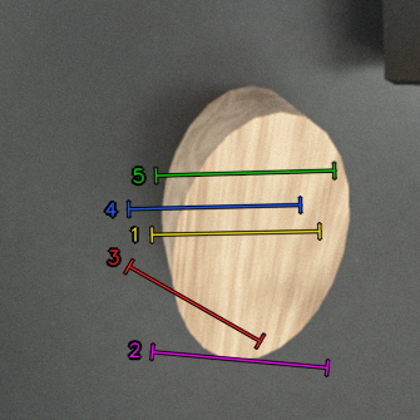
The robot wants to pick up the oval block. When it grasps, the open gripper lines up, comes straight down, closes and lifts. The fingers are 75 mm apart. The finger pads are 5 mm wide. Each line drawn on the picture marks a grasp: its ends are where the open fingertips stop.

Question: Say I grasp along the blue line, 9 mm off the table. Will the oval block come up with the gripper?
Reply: No
